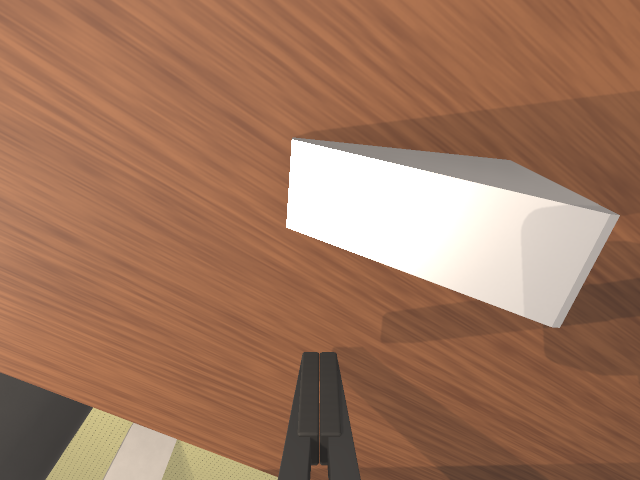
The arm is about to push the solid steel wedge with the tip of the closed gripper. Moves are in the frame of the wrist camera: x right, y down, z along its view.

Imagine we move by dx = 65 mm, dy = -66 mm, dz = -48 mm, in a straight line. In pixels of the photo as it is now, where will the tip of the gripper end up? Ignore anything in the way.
(601, 156)

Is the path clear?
No
